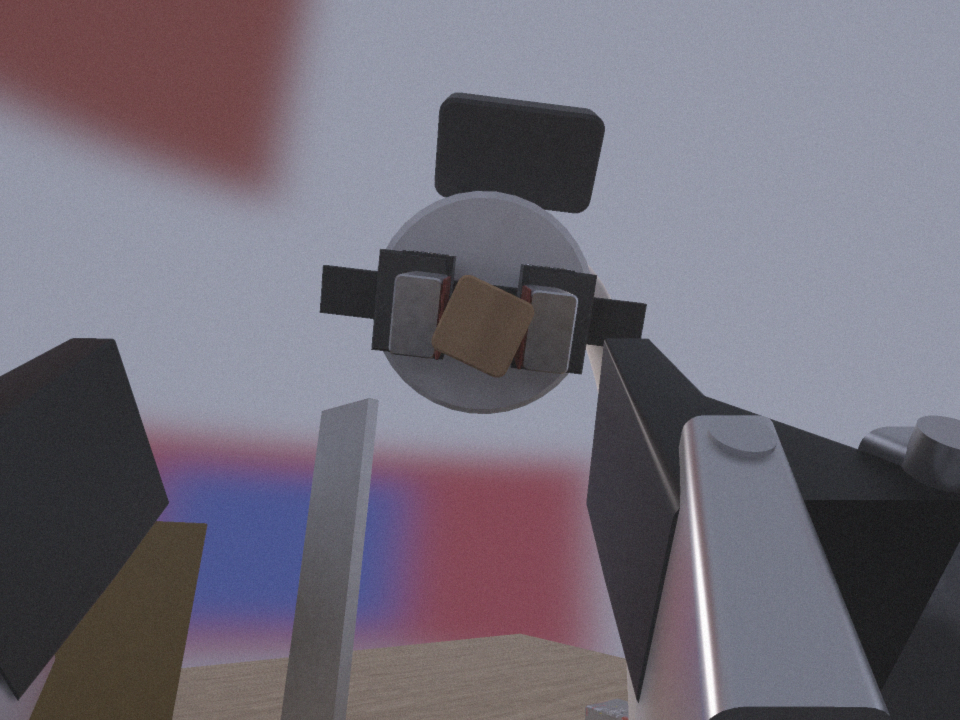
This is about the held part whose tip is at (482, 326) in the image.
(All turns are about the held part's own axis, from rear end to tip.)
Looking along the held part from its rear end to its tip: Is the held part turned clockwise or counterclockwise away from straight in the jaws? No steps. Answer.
counterclockwise
